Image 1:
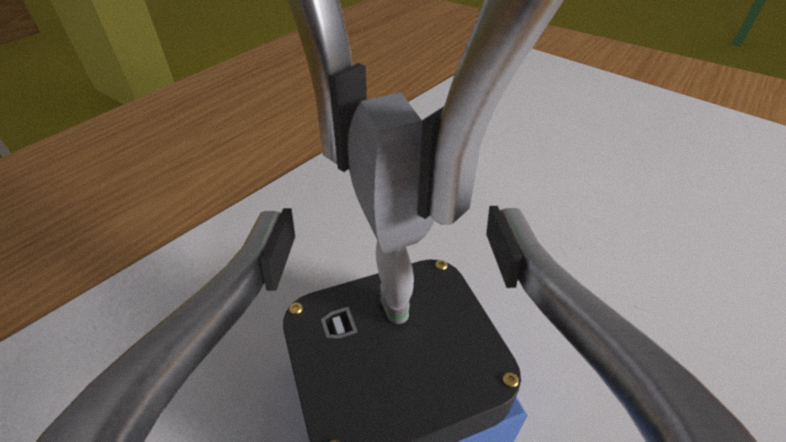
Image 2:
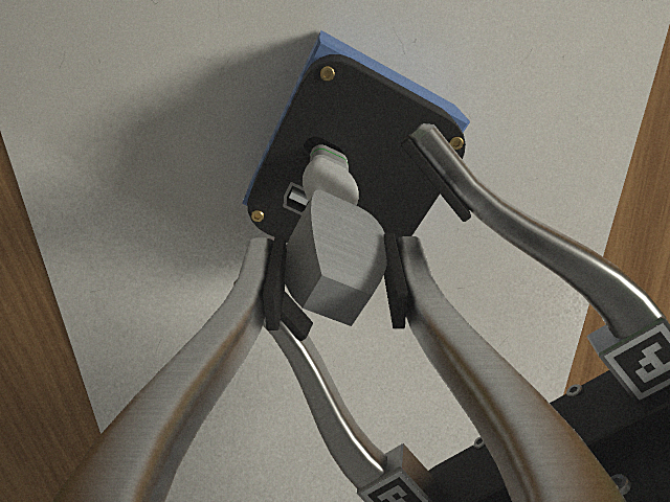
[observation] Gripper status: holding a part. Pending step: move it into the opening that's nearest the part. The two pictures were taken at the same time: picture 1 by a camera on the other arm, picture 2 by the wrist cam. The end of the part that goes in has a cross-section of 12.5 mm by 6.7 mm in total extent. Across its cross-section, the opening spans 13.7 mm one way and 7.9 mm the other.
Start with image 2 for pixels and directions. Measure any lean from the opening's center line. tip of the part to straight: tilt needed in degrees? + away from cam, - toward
+3°

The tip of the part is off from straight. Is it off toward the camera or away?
toward

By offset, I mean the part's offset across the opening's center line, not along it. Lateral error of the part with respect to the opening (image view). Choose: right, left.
Right

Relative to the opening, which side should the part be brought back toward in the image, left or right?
Left

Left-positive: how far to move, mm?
2 mm

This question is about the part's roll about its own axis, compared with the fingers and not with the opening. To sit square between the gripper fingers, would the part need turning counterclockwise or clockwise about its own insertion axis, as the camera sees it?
Counterclockwise

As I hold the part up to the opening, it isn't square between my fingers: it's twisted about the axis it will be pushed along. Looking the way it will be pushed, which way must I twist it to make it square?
Counterclockwise

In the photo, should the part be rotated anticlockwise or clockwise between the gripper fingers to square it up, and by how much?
It should be rotated 27° anticlockwise between the fingers.

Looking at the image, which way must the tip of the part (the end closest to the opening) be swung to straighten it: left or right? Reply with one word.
right

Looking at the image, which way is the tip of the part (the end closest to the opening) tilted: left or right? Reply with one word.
left

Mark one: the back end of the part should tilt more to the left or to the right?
left

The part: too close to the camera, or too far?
Too far

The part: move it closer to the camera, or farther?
Closer

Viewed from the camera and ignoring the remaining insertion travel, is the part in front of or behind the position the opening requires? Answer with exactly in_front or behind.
behind
